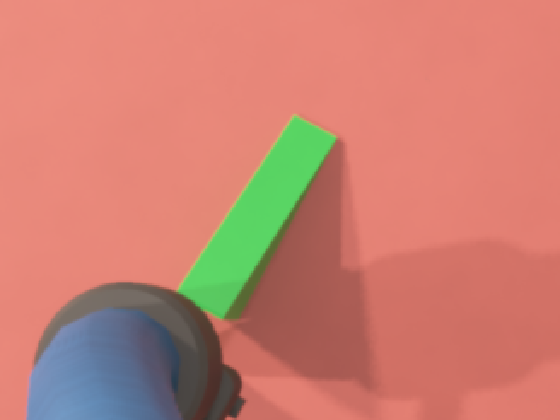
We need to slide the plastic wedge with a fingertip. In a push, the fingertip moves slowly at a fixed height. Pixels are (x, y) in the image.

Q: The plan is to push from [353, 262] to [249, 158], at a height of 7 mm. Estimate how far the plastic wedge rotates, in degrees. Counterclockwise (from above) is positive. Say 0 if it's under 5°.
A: 43
